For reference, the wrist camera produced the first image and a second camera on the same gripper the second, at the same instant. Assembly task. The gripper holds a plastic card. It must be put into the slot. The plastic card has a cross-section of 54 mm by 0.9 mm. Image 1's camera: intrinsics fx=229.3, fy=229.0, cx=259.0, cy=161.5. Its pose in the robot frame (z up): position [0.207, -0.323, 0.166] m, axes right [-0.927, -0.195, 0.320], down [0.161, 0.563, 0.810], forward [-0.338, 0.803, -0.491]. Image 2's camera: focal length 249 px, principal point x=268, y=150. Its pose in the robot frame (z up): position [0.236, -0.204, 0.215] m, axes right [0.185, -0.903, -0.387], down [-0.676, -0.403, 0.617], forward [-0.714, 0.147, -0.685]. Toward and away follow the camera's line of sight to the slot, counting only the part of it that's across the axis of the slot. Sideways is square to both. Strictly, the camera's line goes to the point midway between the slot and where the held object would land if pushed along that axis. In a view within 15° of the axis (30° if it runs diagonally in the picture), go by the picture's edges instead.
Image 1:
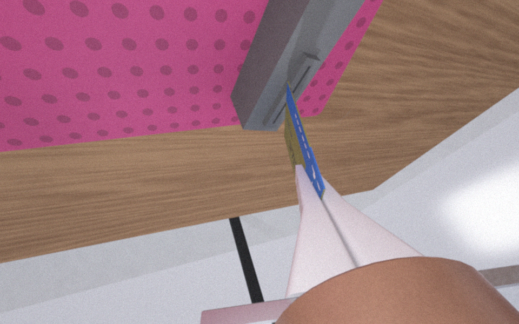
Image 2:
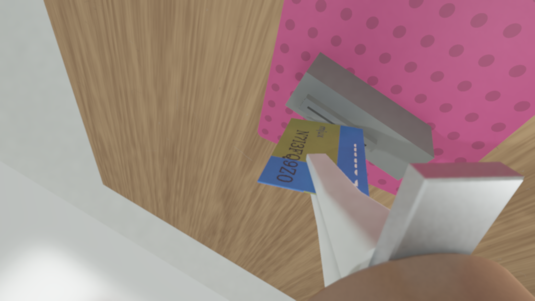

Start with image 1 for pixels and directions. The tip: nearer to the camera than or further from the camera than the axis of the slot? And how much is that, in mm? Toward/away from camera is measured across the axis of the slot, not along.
Further, 5.5 mm

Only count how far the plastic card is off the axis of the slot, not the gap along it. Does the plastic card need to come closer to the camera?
Yes.

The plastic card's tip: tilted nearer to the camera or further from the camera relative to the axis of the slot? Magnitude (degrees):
Further, 11°

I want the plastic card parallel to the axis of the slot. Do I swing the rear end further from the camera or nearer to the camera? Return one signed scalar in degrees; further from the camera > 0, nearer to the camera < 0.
11

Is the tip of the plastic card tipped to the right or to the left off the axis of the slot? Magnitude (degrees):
Right, 8°

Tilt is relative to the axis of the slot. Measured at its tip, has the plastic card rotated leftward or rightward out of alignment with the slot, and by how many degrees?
Rightward, 8°

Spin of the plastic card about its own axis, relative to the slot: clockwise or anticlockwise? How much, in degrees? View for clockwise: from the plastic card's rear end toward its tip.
Anticlockwise, 27°

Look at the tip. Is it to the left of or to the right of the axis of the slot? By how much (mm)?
Left, 7.2 mm

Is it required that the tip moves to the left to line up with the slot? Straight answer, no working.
No

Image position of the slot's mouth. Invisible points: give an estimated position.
x=289, y=98

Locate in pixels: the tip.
x=285, y=111

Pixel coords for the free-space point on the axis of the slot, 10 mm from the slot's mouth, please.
x=294, y=107

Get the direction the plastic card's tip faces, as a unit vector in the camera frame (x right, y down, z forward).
[-0.12, -0.79, 0.61]

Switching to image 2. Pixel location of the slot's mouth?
x=336, y=126

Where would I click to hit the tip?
x=325, y=123

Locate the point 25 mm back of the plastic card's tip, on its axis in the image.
x=322, y=137

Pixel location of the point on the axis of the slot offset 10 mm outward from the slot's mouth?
x=334, y=133

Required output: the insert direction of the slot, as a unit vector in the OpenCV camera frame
[0.39, -0.62, 0.69]

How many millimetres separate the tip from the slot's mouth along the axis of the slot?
5.2 mm

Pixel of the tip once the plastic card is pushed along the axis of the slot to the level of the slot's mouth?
x=327, y=119

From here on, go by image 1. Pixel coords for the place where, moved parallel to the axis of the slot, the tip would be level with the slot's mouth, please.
x=283, y=107
